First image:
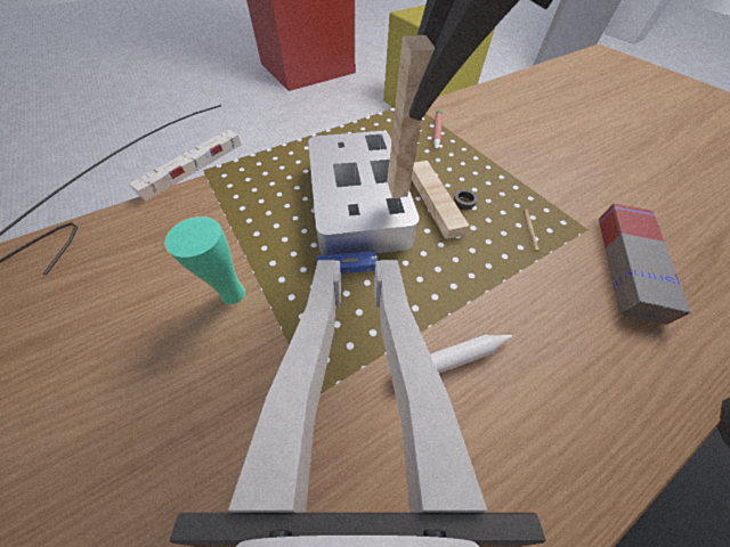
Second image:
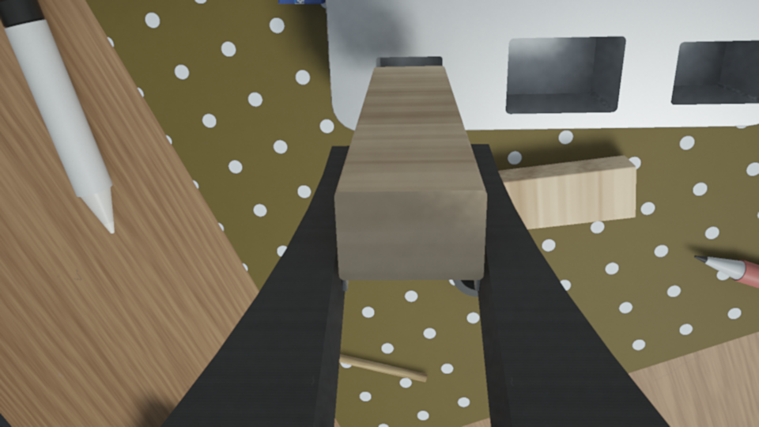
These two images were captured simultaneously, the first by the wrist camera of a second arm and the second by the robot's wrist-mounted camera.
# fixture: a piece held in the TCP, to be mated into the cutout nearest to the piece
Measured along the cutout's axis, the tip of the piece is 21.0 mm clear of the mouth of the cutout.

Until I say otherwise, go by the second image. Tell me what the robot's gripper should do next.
It's lined up and straight, so guide it straight in.
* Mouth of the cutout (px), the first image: (395, 205)
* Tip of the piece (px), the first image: (397, 189)
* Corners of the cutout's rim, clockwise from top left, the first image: (385, 198), (400, 196), (405, 213), (389, 214)
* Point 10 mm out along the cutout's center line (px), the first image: (396, 198)
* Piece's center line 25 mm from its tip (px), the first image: (400, 167)
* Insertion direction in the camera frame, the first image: [0.00, 0.56, 0.83]
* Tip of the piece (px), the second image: (409, 90)
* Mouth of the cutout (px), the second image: (409, 79)
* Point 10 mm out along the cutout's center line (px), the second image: (409, 84)
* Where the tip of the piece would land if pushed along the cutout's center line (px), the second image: (409, 79)
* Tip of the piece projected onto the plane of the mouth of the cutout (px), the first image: (395, 205)
